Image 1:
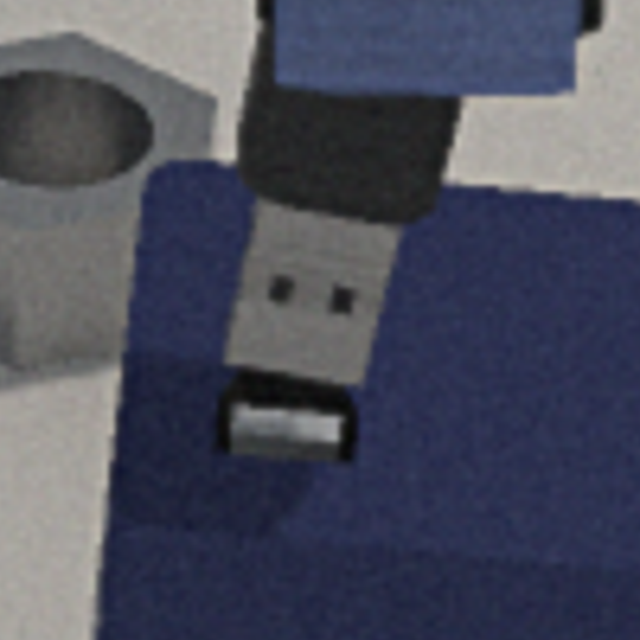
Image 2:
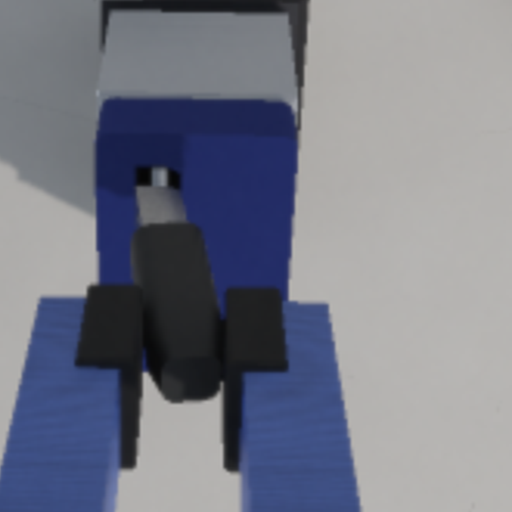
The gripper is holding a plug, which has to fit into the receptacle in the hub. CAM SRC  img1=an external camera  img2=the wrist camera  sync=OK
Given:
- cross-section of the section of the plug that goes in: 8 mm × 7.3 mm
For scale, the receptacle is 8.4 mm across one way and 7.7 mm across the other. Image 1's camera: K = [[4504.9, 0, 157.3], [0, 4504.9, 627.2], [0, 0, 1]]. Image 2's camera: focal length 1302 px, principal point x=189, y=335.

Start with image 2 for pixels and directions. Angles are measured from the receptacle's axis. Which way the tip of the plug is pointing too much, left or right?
It points too much to the left.
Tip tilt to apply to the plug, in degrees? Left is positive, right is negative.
-9°
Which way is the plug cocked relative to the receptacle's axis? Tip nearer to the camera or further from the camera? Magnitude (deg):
6° nearer
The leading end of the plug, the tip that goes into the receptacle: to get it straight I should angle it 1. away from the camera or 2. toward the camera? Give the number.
1
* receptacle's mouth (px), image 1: x=287, y=414
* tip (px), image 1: x=294, y=342
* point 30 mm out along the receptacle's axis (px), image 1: x=330, y=7
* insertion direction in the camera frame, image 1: [-0.06, 0.70, 0.71]
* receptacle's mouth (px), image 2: x=158, y=188
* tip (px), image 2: x=157, y=205
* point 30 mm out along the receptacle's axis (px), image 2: x=151, y=287
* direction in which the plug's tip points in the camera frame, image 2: [-0.13, -0.66, 0.74]
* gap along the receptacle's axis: 5.6 mm
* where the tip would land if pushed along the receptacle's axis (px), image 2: x=158, y=188
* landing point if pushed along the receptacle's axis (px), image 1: x=286, y=413
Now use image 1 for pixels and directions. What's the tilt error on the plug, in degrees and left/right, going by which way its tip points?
6° left
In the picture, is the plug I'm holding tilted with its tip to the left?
Yes
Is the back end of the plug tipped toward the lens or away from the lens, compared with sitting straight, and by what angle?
Away from the lens, 9°
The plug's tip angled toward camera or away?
toward
